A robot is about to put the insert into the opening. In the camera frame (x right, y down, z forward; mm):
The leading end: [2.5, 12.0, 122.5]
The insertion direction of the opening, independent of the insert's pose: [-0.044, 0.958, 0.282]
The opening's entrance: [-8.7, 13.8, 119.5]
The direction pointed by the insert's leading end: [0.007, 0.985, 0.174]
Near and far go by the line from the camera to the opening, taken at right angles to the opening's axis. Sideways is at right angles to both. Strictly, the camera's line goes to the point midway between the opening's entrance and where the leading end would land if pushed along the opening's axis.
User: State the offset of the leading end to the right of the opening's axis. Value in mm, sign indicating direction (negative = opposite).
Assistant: 11.2

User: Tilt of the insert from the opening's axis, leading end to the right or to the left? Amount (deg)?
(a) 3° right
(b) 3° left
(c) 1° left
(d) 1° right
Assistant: a

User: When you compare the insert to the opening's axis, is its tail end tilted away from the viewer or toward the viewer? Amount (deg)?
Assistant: away, 6°

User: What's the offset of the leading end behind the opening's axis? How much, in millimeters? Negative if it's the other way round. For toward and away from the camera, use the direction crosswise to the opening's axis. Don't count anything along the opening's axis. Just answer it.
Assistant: 3.4
